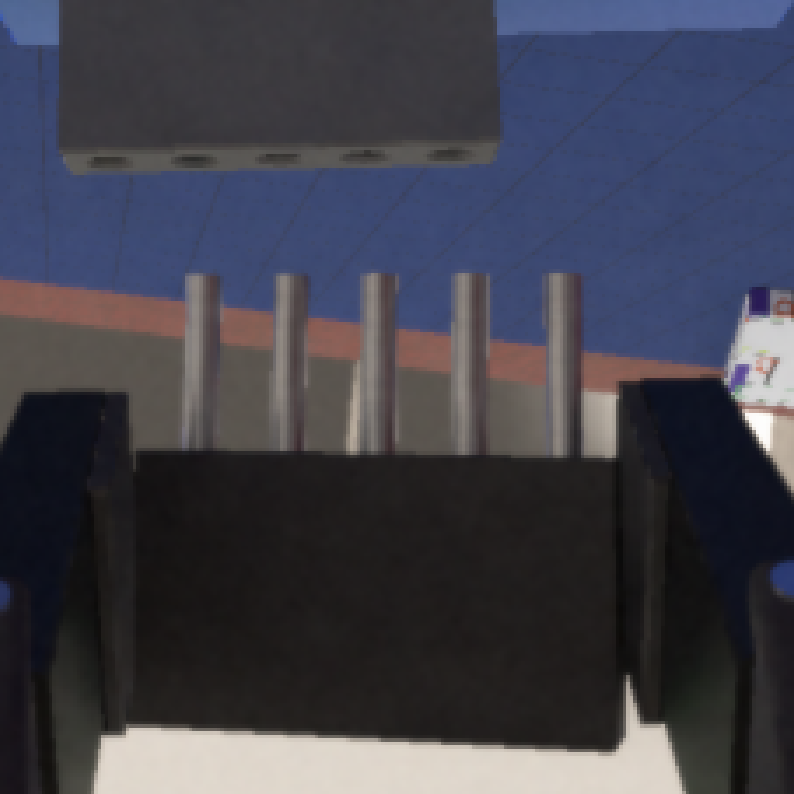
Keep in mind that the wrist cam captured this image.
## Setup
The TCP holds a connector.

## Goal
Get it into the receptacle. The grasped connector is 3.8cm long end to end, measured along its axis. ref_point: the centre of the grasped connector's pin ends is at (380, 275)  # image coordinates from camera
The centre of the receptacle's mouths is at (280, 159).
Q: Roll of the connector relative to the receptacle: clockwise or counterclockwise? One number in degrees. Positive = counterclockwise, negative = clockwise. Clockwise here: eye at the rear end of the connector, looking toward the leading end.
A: 13
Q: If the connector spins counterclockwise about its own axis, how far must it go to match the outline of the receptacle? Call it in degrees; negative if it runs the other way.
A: -13
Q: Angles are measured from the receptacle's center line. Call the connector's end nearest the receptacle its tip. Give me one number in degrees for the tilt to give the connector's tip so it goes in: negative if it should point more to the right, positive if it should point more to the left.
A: +2°
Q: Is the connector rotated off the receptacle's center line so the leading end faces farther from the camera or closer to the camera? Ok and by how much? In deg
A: Closer, 4°
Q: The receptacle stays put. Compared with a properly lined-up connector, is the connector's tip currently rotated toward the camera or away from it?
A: The tip is rotated 4° toward the camera.
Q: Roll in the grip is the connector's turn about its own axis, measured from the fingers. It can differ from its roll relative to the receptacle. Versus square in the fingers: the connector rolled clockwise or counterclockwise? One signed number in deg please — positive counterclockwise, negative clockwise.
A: 13
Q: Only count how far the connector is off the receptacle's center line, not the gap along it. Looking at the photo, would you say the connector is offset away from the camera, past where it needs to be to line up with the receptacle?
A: No
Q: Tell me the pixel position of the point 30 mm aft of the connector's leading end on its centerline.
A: (375, 630)
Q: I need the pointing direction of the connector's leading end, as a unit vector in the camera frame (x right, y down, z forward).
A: [0.02, -0.98, 0.20]
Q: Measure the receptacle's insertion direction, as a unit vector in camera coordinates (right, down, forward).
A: [-0.02, -0.96, 0.28]
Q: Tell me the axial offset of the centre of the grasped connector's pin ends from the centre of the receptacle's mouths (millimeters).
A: 12.9 mm
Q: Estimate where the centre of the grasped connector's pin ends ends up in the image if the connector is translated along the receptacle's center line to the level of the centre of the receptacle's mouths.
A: (375, 132)
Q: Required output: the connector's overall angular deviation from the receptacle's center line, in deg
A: 5°
